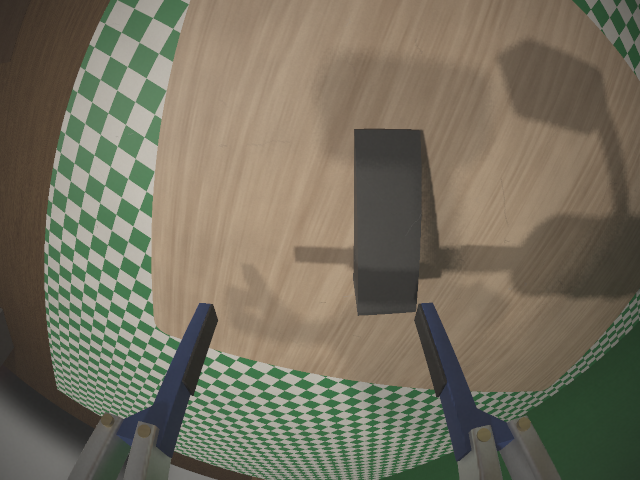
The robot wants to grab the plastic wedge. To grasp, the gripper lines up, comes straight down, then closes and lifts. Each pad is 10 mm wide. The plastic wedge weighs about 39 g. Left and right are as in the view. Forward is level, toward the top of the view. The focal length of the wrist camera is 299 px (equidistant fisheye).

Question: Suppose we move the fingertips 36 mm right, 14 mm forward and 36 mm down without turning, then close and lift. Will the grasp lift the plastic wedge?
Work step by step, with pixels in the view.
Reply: Open fingertips: (301, 242) and (466, 240)
Their height above the table: 12 mm
Way in: clear.
The fingers overlap it by 9 mm from their tips.
Width at the pads: 30 mm
Once gripped, the pads press on it head-on.
Weight: about 39 g
Center of mass: (385, 242), 2 mm horizontally from the middle of where it's gripped
The pads can hold that.
Answer: Yes.
